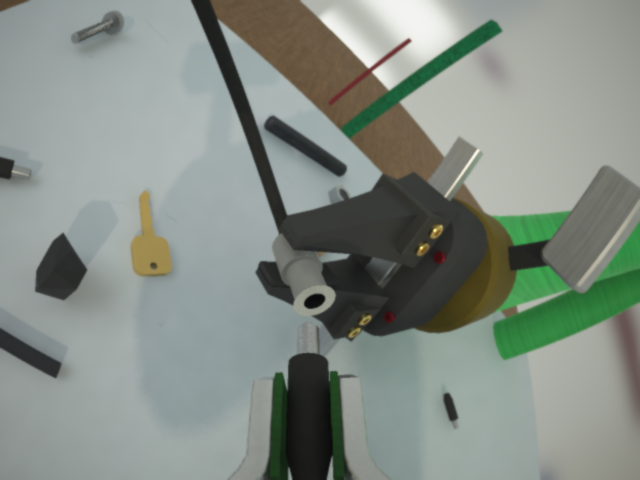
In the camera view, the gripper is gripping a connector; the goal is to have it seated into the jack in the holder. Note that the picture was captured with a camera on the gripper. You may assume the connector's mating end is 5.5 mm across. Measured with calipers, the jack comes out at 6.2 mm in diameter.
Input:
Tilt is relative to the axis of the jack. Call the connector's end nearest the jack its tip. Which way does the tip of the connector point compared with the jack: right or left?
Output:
Right

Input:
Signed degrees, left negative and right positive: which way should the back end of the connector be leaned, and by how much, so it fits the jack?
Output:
+16°

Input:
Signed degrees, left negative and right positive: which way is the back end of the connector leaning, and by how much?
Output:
-16°

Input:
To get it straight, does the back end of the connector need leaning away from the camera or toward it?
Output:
Away from the camera

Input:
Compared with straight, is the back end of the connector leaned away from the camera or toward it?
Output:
Toward the camera

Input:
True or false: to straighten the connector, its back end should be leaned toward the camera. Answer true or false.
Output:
false

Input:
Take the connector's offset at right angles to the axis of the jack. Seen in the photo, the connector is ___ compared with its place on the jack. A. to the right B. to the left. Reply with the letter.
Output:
B
